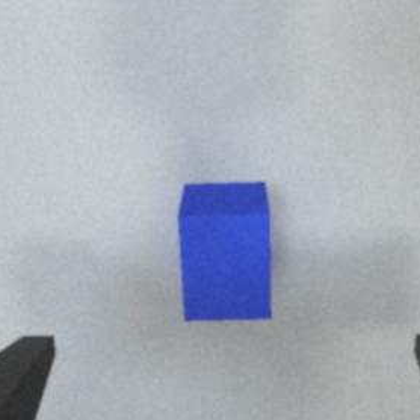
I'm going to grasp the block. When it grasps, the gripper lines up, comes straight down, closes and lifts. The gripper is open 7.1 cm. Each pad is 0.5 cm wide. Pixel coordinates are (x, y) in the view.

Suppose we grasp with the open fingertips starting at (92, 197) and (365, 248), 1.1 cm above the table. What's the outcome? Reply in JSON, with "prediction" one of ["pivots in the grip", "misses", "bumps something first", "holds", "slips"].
{"prediction": "holds"}
